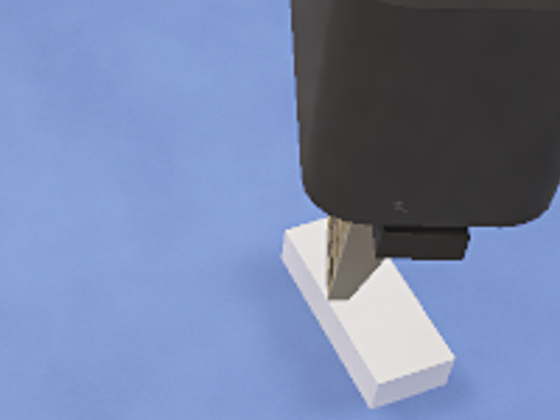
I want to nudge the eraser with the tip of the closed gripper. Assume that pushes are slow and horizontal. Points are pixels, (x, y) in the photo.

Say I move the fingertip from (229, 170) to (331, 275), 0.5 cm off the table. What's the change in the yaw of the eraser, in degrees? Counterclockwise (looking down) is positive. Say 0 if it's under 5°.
0
